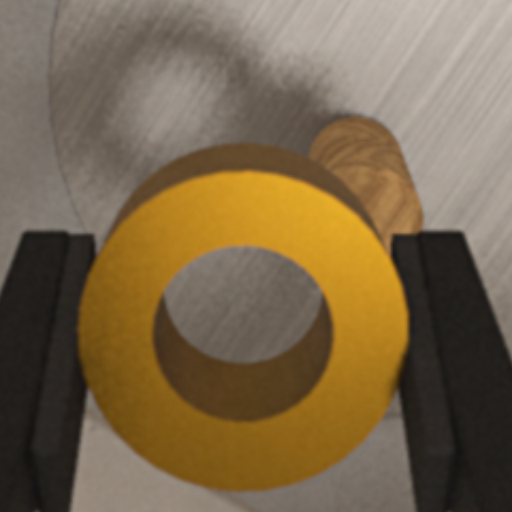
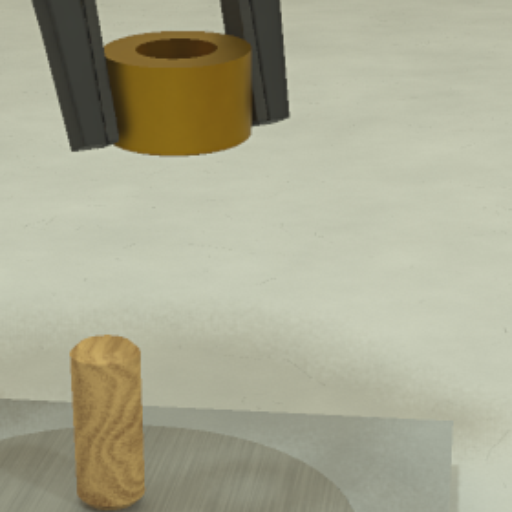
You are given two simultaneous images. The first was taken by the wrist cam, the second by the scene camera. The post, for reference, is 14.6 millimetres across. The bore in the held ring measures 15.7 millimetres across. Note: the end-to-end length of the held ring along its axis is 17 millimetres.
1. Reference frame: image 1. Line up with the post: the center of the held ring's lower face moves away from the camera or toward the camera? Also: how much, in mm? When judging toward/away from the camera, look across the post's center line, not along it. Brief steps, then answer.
Image 1: leading end at (243, 285), post at (368, 224)
Image 2: leading end at (178, 134), post at (104, 344)
Let g be the gap along the axis, d the offset away from image 1's camera, and s the offset to the right in image 1
s ≈ -14.5 mm
In image 1 it looks 3.3 mm out along the axis: 0.28 g + 0.95 d + 0.14 s = 3.3
In image 2 it looks 40.3 mm out along the axis: 0.94 g + 0.32 d - 0.14 s = 40.3
Solving: g = 43.1 mm, d = -7.1 mm
Answer: Away, 7.1 mm
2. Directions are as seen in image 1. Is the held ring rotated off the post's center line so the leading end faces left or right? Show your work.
Leading end at (243, 285)
10 mm back along its center line: (243, 313)
If it were straight, that would be at (240, 320)
The difference has a component of 3.8 px right
At about 10.93 px/mm, that's 3.8 / 10.93 = 0.3 mm
Its rear end leans asin(0.3 / 10) = 2° that way, so its leading end points left
Answer: Left
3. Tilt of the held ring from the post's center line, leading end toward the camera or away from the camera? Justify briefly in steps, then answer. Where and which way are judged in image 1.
If it were straight, the held ring would be seen about 19° from end-on
It's seen about 15° from end-on
Its rear end leans 19 - 15 = 4° toward the camera, so its leading end points away from the camera
Answer: Away
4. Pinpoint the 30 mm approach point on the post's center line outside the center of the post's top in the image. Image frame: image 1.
(385, 301)
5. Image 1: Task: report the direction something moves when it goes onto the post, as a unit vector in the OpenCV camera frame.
[0.03, -0.22, 0.98]
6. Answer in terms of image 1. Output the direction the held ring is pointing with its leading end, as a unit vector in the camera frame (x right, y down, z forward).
[0.00, -0.15, 0.99]
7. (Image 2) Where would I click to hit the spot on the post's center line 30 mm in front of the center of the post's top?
(98, 202)
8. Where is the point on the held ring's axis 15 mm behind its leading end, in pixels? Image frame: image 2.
(176, 57)
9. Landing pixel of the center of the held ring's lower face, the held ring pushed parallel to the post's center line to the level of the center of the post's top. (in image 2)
(183, 342)
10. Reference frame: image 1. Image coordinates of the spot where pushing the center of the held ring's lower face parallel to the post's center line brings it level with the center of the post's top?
(252, 178)
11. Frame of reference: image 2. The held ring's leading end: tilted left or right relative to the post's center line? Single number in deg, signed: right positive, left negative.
0
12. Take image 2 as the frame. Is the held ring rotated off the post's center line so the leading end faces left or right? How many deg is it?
0°
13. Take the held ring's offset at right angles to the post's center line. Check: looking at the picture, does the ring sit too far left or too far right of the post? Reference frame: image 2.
Too far right
